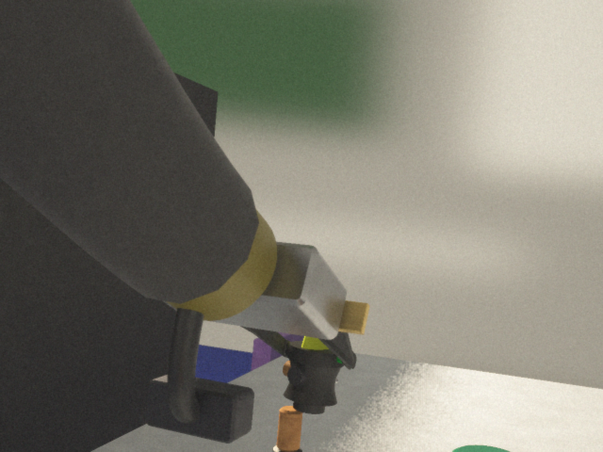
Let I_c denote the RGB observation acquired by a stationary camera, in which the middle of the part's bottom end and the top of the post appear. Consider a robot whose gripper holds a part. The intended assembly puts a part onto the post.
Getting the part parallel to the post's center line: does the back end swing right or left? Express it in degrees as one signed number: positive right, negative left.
-3
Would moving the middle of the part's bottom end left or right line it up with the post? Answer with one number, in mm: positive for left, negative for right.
13
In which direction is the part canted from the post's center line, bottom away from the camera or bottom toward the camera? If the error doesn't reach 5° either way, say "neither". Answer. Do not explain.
neither
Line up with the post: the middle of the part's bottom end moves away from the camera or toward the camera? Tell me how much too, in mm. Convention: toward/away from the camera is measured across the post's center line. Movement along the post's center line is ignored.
Hard to tell from this view: somewhere between 1 mm away and 13 mm away. I'd look again from closer, or from another side.
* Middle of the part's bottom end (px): (308, 409)
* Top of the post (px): (291, 408)
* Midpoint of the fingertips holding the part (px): (321, 357)
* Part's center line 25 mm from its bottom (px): (313, 376)
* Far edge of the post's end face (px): (291, 405)
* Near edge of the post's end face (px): (291, 410)
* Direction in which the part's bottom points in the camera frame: [-0.14, 0.99, 0.02]
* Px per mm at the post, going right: 1.3
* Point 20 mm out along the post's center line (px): (293, 382)
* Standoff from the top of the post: 2 mm
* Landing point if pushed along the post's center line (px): (308, 411)
